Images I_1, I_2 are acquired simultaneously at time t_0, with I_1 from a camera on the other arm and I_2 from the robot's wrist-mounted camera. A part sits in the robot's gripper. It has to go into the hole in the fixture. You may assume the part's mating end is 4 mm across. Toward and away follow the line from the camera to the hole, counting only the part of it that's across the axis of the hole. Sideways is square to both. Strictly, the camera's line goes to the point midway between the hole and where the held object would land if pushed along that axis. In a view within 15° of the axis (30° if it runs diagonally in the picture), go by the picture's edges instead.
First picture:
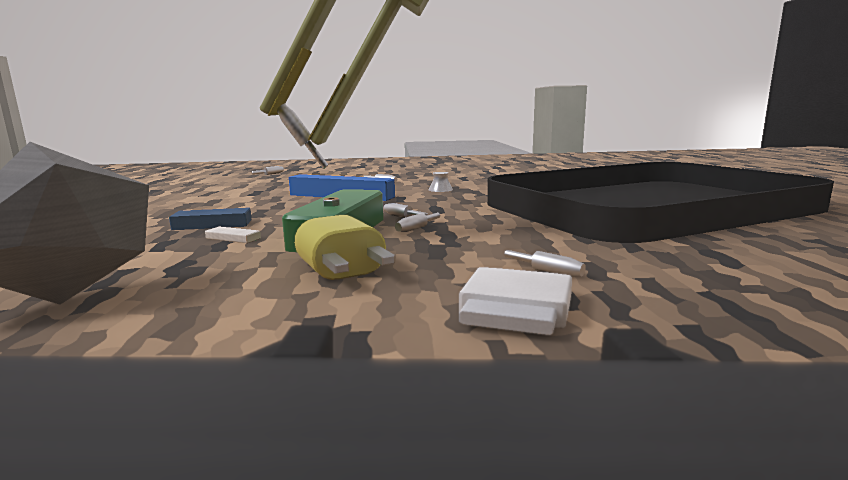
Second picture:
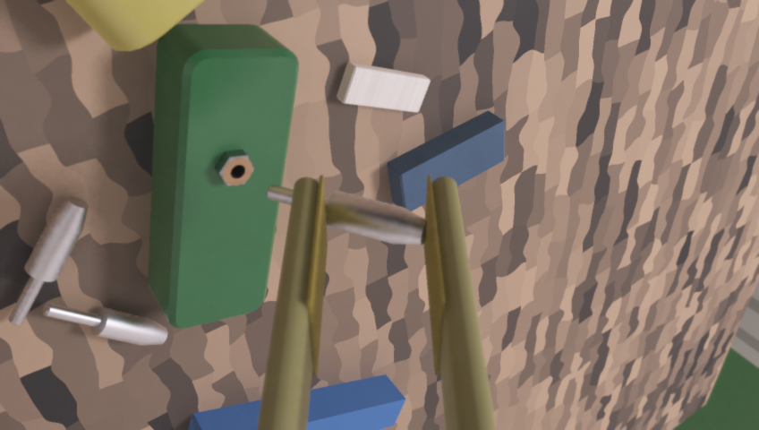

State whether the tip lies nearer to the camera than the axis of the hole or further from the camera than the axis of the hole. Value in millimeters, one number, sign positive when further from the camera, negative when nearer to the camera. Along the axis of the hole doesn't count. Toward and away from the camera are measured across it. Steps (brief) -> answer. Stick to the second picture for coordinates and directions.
The second picture: tip at [269, 191], hole at [237, 171]
The first picture: tip at [326, 167], hole at [331, 198]
Let g be the gap along the axis, d the offset away from the second picture's camera, and s the offset to the right in the second picture
s ≈ 2.8 mm
In the second picture it looks 8.9 mm out along the axis: 0.62 g + 0.78 d - 0.01 s = 8.9
In the first picture it looks 18.5 mm out along the axis: 0.98 g + 0.17 d - 0.05 s = 18.5
Solving: g = 19.8 mm, d = -4.3 mm
Answer: -4.3

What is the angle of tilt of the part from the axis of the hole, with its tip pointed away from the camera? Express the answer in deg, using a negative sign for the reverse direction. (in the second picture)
-17

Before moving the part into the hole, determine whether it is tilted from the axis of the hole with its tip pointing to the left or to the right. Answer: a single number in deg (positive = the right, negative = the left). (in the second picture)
-30
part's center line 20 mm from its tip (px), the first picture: [304, 139]
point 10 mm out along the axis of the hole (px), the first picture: [329, 182]
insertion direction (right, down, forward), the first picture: [0.02, 0.96, 0.28]
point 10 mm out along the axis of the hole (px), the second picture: [253, 189]
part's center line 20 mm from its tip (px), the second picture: [340, 210]
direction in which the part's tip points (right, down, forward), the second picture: [-0.92, -0.24, 0.31]
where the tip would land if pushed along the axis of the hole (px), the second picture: [237, 155]
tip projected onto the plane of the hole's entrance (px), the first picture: [328, 200]
